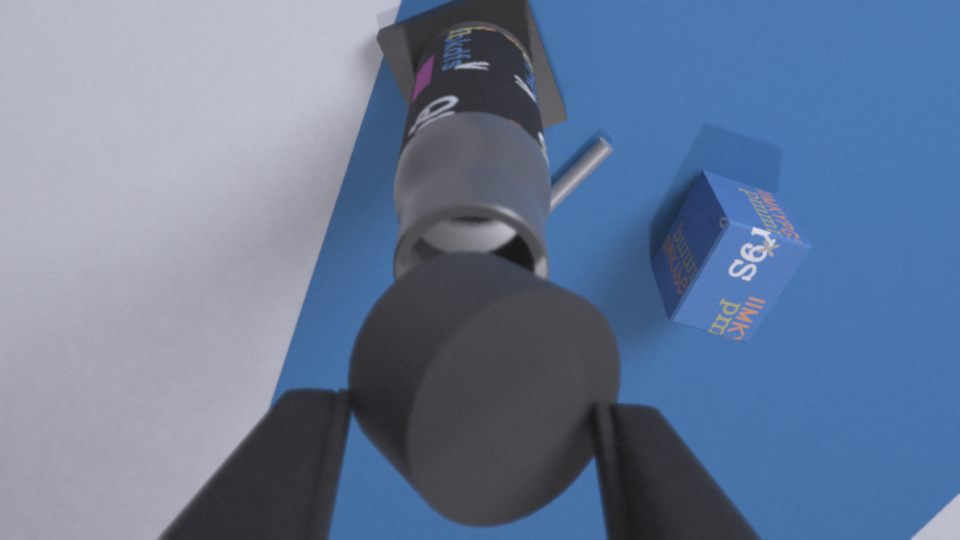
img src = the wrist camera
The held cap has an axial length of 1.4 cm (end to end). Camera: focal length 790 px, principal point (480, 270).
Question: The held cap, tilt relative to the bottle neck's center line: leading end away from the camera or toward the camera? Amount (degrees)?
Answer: away, 16°
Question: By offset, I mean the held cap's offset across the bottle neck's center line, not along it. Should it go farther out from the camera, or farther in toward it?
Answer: Farther in toward the camera, 0.7 mm.
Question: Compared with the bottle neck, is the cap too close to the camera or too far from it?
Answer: Too far
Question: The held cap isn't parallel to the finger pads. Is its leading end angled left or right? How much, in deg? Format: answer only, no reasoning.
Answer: left, 31°
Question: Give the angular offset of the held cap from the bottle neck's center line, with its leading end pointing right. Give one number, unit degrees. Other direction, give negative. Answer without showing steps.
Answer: -31
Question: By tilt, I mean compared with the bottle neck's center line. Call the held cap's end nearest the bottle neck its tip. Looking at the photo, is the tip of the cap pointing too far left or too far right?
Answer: It's pointing too far left.
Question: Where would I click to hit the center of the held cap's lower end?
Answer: (451, 358)
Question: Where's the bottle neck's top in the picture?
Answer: (471, 272)
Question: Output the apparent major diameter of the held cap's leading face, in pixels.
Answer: 227 px
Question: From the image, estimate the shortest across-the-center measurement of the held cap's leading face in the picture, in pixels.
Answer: 177 px
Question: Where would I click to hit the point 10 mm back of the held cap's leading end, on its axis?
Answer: (500, 394)
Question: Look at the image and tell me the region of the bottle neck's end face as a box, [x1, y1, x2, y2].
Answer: [395, 206, 546, 331]
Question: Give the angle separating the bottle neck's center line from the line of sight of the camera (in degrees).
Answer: 34°
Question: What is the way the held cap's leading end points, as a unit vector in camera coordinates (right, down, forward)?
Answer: [-0.53, -0.28, 0.80]
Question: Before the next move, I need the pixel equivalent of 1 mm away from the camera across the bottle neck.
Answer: 6.4
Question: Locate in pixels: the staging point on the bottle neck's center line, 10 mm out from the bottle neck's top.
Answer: (470, 318)
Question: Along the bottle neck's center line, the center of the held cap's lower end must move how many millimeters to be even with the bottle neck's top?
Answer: 16.7 mm
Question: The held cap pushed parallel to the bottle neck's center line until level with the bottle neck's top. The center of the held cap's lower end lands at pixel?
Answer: (455, 276)
